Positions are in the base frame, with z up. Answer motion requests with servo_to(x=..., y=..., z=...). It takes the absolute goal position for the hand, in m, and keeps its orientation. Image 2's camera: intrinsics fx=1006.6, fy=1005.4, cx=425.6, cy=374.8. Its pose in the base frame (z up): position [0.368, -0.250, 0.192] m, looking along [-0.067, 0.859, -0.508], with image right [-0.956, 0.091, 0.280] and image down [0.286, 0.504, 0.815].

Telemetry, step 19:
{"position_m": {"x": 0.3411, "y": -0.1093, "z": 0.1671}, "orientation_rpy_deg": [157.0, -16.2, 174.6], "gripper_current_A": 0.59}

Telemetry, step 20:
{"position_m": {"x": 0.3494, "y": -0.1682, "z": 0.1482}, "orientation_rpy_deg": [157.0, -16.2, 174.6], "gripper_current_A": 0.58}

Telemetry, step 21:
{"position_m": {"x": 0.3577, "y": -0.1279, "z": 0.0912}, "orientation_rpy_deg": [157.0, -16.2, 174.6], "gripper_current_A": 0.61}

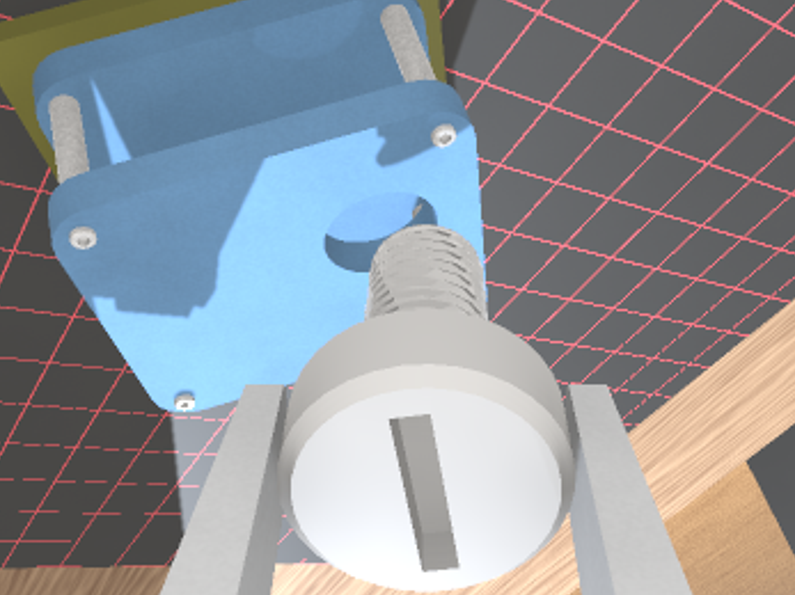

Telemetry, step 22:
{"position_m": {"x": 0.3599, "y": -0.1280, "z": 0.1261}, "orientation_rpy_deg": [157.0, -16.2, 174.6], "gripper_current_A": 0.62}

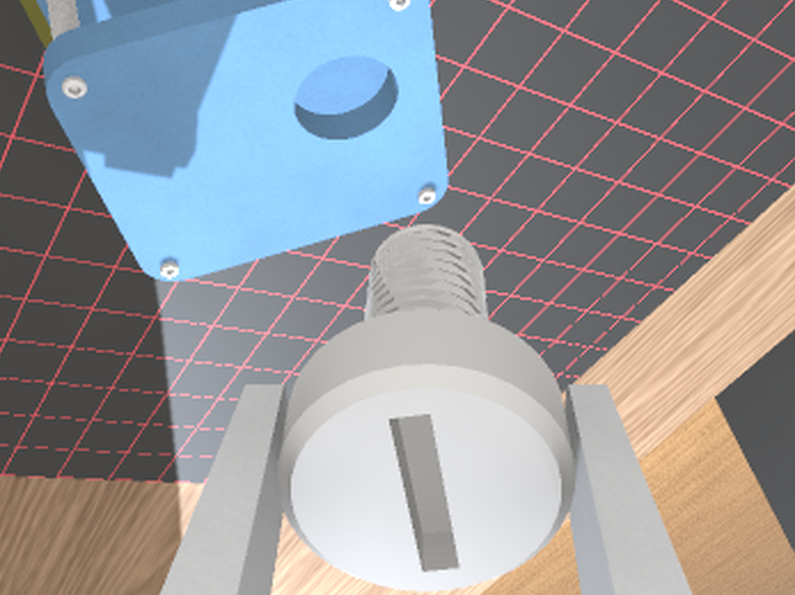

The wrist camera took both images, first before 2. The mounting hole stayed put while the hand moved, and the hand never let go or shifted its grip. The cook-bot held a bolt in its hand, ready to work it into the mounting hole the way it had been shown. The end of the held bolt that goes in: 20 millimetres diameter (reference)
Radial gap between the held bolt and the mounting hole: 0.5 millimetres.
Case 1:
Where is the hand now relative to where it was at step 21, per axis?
{"x": 0.0022, "y": -0.0001, "z": 0.0349}
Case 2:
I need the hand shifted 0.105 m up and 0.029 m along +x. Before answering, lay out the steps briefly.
Now at {"x": 0.3599, "y": -0.1280, "z": 0.1261}
Move by {"x": 0.0290, "y": 0.0000, "z": 0.1050}
x: 0.3599 + 0.0290 = 0.3889
y: -0.1280 + 0.0000 = -0.1280
z: 0.1261 + 0.1050 = 0.2311
=> servo_to(x=0.3889, y=-0.1280, z=0.2311)
